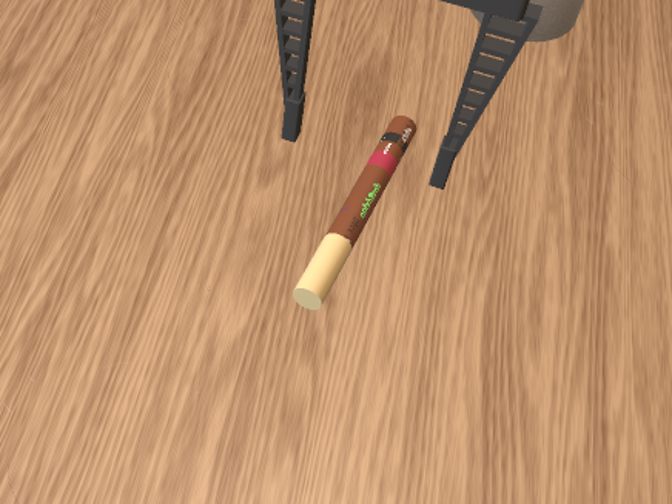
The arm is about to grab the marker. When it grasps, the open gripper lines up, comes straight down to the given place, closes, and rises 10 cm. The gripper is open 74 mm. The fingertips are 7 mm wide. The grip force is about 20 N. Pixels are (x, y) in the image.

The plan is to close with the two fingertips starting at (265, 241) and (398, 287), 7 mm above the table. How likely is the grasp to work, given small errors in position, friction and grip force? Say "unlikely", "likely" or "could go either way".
likely
